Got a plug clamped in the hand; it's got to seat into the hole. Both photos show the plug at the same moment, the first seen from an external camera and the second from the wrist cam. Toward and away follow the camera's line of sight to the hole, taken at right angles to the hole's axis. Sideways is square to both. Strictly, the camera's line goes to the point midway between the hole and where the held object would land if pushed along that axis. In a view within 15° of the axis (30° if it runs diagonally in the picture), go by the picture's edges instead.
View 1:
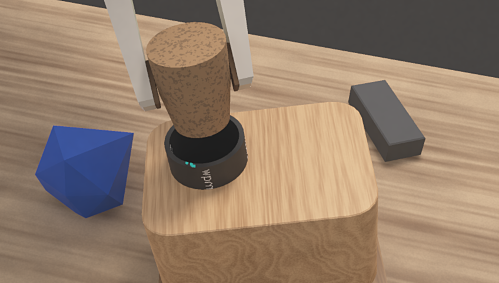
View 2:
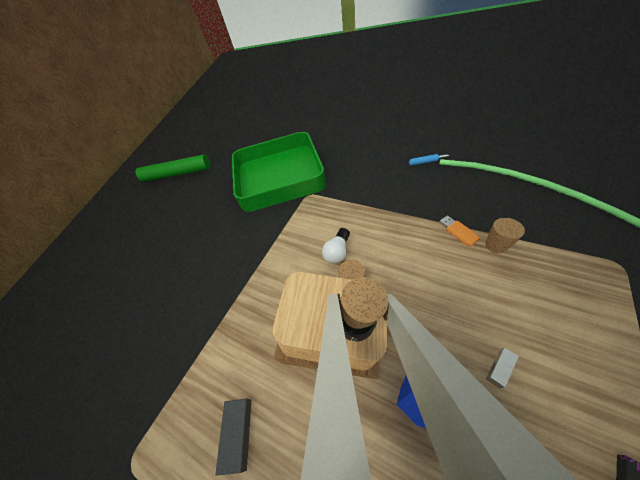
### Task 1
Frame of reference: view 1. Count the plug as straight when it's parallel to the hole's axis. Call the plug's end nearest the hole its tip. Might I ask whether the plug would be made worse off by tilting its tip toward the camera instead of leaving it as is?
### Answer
Yes

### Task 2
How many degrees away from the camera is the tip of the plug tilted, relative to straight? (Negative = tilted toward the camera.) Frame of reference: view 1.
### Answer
-4°

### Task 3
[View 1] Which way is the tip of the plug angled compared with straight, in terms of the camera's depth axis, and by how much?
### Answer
Toward the camera, 4°

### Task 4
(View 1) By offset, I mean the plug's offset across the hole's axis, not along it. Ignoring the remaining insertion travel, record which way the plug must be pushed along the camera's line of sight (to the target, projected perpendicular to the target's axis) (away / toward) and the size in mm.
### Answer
Toward, 0.9 mm

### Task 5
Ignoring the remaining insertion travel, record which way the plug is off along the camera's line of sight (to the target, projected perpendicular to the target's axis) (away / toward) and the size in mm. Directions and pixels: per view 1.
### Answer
Away, 0.9 mm
